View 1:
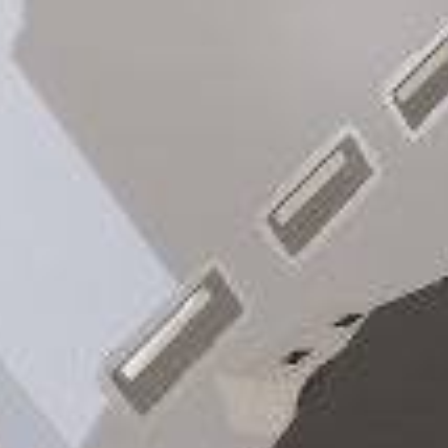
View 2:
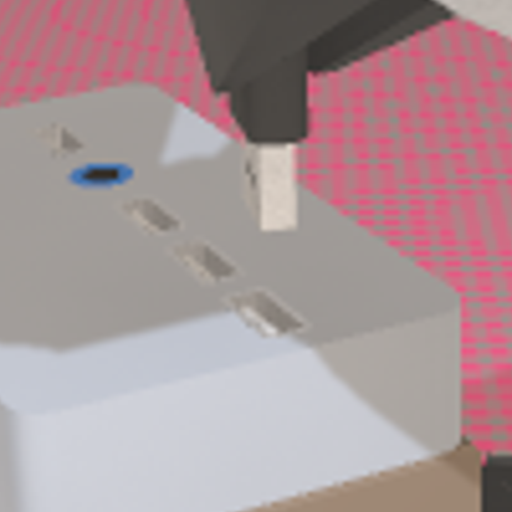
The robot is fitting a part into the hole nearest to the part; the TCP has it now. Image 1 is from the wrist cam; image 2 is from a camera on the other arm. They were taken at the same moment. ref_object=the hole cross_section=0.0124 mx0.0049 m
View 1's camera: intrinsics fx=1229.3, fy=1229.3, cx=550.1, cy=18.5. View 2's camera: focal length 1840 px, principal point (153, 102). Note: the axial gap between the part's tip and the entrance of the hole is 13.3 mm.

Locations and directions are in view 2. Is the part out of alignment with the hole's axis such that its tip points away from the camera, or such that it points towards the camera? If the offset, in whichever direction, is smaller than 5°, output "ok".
ok
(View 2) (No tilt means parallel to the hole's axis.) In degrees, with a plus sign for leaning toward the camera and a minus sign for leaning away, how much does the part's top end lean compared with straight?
-3°
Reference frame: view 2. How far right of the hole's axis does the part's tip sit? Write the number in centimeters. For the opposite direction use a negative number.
0.10
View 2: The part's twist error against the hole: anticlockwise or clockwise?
The twist error is clockwise.
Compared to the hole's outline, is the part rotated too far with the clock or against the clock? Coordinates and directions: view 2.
with
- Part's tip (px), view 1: (282, 361)
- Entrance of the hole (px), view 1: (179, 340)
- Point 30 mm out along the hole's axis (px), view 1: (426, 364)
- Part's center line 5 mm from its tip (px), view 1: (326, 365)
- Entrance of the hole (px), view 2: (265, 312)
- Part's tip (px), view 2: (269, 215)
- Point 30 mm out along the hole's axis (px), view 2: (257, 91)
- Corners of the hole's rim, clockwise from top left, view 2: (227, 298), (260, 291), (305, 327), (270, 335)
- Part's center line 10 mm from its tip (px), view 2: (267, 139)
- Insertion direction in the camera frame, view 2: [0.05, 0.94, 0.33]
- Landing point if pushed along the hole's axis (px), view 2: (273, 311)
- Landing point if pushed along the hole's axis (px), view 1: (185, 351)
